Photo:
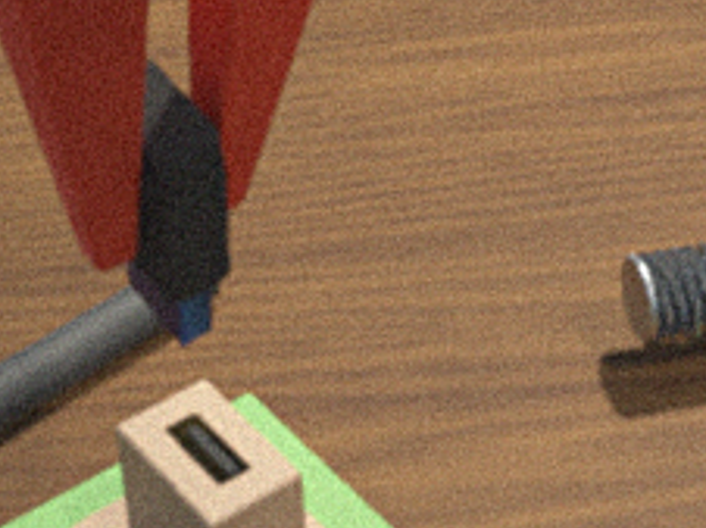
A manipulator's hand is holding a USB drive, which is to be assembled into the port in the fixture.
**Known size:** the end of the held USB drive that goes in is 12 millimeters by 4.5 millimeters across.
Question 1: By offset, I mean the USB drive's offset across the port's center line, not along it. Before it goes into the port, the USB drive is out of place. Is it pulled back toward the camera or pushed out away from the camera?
Pushed out

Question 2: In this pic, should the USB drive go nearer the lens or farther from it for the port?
Nearer

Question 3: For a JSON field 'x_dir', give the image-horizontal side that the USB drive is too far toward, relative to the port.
left

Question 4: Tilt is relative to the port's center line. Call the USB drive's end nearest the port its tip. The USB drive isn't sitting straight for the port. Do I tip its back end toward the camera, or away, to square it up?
Away

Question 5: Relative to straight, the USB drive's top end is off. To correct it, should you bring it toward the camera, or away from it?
away

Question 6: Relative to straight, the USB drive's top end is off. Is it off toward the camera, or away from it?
toward
